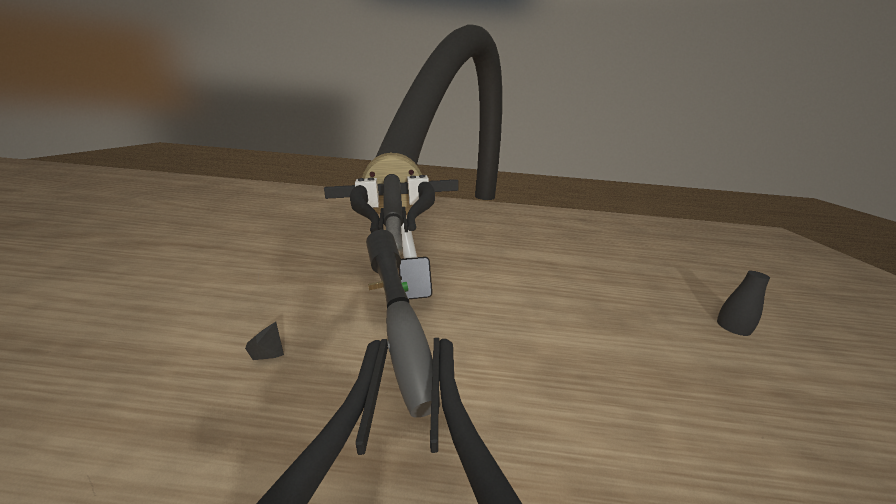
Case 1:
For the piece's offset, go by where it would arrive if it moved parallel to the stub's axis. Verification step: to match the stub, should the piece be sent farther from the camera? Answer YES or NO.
YES
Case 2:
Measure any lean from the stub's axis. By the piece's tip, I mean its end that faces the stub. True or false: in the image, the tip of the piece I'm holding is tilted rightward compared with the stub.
False
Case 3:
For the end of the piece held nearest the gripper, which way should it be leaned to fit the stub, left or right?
left
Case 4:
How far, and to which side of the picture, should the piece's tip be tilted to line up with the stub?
10° to the right
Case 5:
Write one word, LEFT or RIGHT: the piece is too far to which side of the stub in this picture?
LEFT
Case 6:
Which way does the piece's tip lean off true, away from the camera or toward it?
Toward
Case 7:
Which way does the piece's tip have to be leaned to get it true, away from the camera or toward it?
Away
